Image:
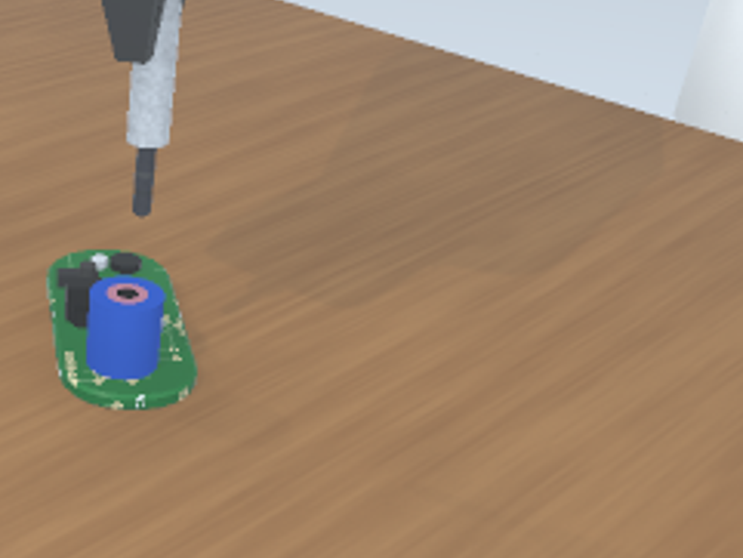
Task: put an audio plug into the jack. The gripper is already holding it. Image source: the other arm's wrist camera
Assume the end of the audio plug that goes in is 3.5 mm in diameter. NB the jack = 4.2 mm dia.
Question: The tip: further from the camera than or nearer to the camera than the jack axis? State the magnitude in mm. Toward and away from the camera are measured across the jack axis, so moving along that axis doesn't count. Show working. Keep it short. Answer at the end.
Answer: Tip at [141, 214], jack at [127, 293]
Gap along the axis ≈ 17.1 mm
Pushed straight in, it lands at [134, 296]
Its miss has a component of 2.6 px nearer to the camera
Scale that way ≈ 2.48 px/mm
Offset = 2.6 / 2.48 = 1.0 mm
=> Nearer, 1.0 mm
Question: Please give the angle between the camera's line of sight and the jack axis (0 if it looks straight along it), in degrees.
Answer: 62°
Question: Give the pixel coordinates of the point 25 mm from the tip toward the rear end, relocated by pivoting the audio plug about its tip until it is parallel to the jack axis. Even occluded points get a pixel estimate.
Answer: [152, 78]
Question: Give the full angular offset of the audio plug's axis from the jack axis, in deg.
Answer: 0°
